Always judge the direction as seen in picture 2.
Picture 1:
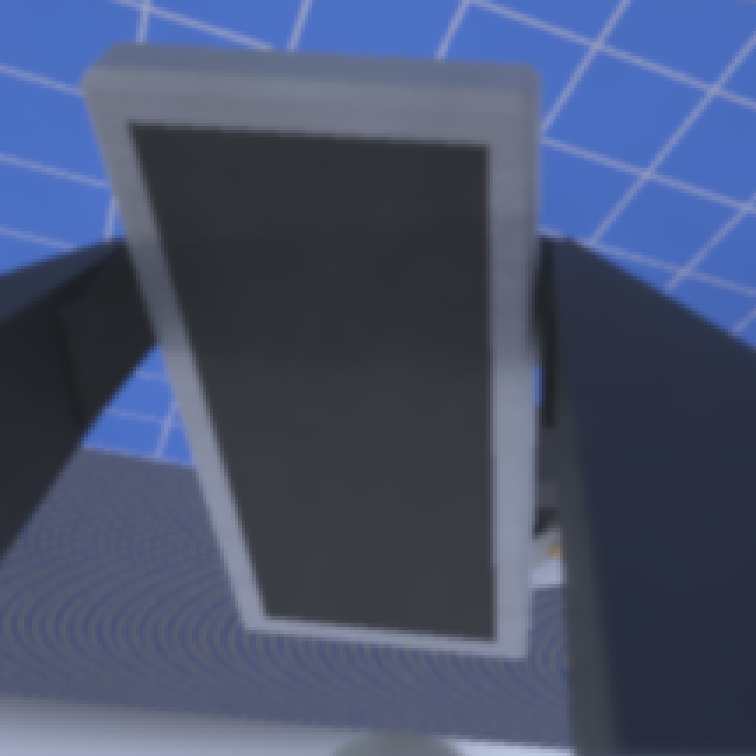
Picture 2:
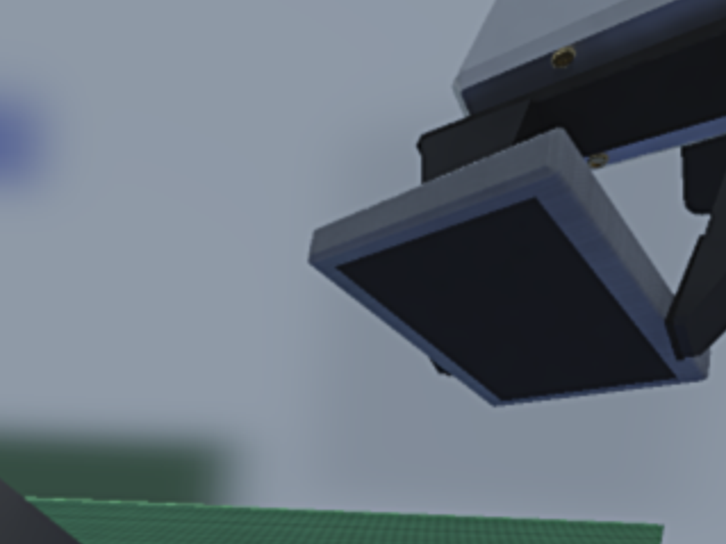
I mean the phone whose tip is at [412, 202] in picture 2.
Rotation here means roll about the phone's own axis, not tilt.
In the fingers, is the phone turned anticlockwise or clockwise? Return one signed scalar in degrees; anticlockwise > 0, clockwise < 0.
7
